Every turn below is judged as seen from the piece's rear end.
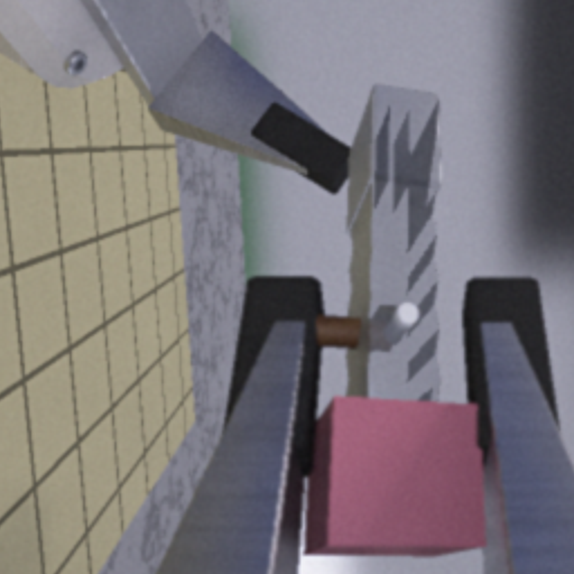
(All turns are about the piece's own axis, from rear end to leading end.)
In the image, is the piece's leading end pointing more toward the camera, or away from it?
away
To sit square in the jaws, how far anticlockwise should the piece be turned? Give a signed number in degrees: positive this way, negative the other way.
14
